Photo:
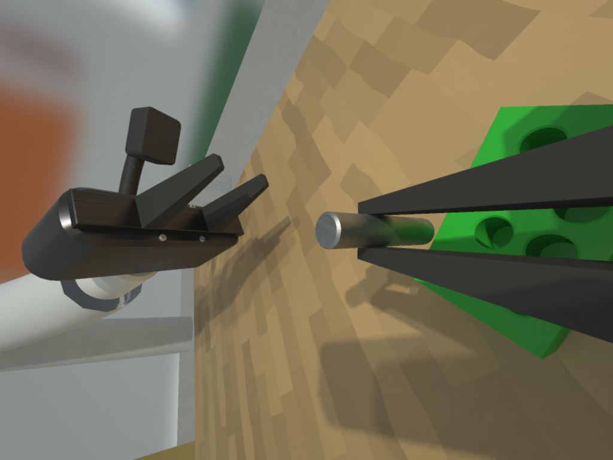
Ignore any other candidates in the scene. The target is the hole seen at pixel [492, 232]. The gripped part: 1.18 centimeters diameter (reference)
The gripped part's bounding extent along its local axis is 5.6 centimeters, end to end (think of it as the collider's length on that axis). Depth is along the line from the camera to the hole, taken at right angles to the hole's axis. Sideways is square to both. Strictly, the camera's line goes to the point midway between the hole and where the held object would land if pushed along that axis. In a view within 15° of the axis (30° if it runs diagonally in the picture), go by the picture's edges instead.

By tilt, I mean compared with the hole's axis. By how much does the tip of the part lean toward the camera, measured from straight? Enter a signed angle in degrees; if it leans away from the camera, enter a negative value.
-3.3°
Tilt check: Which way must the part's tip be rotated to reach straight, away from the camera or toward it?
The tip must be rotated 3.3° toward the camera.
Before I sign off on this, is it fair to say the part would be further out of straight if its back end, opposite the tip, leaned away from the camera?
No
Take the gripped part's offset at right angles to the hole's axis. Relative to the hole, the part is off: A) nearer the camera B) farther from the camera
B
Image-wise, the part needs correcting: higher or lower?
Higher
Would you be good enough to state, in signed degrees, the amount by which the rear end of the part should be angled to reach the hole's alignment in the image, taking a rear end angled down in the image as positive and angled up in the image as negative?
-8.3°
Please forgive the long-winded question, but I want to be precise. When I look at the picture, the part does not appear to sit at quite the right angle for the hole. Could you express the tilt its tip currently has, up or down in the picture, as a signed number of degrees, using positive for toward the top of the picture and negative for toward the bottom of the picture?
+8.3°
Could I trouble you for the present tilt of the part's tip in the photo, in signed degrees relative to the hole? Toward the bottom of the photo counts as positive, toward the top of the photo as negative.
-8.3°
